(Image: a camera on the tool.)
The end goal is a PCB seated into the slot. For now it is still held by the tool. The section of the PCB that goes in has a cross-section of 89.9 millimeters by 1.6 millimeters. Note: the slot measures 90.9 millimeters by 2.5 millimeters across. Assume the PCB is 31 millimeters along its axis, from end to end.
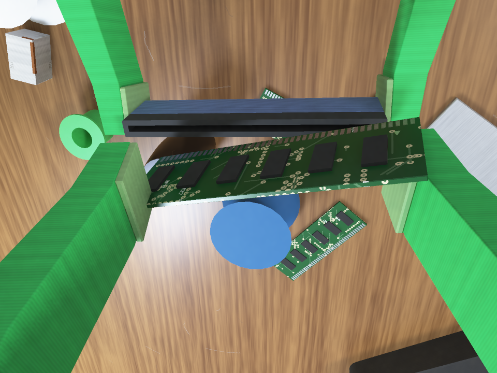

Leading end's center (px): (274, 141)
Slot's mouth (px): (248, 128)
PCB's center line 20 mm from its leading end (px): (259, 174)
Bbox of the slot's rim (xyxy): [131, 124, 376, 131]
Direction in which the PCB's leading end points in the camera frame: [0.27, -0.57, 0.78]
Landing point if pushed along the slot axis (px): (276, 130)
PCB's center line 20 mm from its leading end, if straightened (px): (268, 169)
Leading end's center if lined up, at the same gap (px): (244, 139)
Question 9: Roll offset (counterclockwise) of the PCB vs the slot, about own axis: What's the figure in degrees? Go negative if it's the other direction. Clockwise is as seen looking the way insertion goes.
13
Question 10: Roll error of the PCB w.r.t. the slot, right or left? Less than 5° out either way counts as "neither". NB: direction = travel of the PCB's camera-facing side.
Left
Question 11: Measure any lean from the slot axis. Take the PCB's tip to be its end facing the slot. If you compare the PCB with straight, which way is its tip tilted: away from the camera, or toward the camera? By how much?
Toward the camera, 8 degrees
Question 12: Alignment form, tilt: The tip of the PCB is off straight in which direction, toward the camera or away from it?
The tip is off straight by 8° toward the camera.
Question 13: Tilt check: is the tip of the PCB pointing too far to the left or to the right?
right
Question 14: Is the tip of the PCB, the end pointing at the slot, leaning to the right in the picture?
Yes
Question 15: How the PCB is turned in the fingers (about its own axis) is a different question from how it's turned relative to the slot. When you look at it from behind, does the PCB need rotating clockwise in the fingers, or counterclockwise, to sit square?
clockwise
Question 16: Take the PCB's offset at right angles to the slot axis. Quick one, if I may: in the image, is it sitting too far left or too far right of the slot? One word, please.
right
